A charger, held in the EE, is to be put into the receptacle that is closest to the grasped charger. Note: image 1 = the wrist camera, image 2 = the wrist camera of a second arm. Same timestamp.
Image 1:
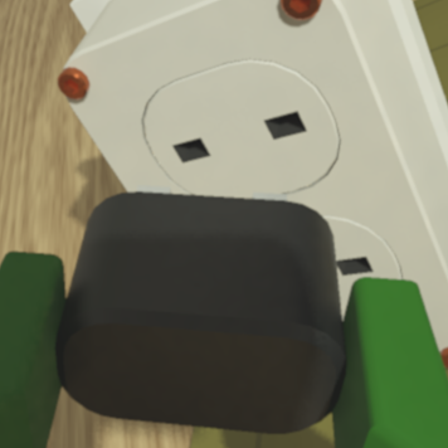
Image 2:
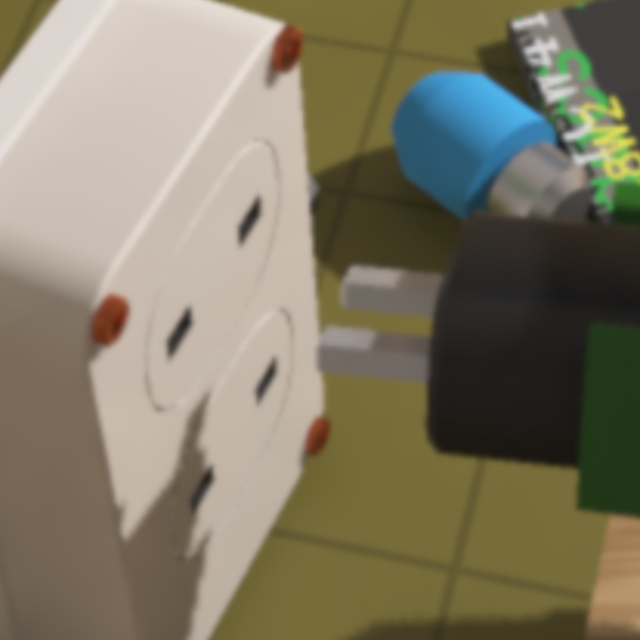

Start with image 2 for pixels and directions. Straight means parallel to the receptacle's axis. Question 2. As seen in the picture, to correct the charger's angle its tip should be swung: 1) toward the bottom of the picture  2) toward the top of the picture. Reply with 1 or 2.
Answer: 2
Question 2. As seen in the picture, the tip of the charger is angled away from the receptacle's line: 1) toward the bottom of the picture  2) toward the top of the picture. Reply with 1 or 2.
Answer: 1
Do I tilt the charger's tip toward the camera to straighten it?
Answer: No.
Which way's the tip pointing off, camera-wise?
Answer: Toward the camera.
